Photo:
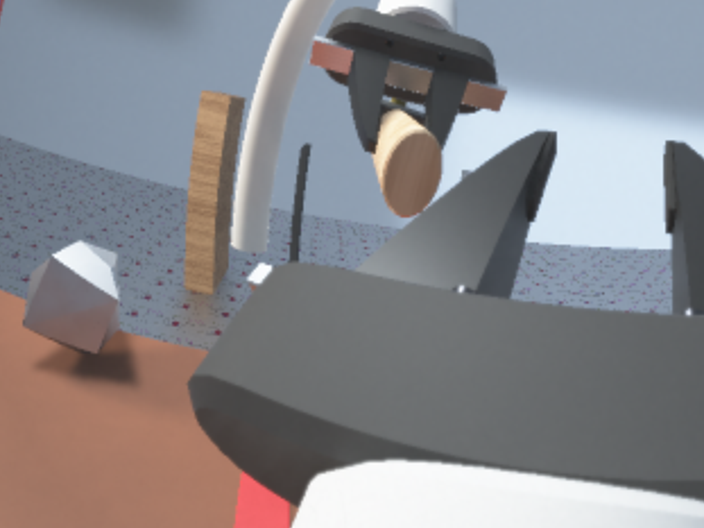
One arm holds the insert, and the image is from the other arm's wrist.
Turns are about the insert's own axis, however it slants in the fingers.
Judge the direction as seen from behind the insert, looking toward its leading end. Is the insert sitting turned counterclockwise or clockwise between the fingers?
counterclockwise
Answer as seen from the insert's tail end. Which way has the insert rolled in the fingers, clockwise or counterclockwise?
counterclockwise
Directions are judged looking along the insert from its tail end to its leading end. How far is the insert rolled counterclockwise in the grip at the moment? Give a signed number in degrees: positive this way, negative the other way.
4
